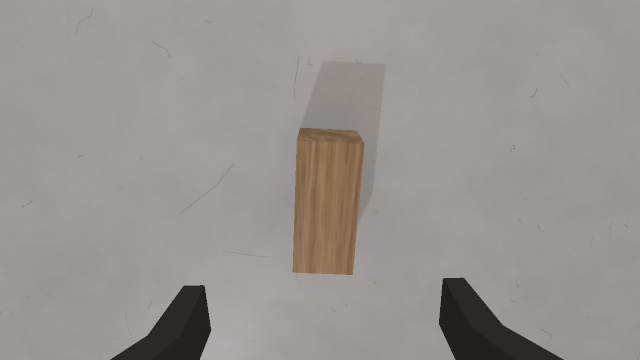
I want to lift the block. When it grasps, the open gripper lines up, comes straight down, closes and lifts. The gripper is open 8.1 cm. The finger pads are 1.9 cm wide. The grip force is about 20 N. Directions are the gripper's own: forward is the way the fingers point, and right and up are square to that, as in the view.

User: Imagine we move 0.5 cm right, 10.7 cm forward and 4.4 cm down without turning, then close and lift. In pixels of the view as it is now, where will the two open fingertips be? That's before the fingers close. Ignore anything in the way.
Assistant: [269, 258] and [390, 255]

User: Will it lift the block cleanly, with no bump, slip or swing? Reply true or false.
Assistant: true

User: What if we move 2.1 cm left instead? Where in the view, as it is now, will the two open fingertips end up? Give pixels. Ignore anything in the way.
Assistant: [148, 310] and [380, 303]

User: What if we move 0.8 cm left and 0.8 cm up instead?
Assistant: [182, 290] and [419, 284]

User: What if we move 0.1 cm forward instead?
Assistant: [209, 306] and [439, 300]
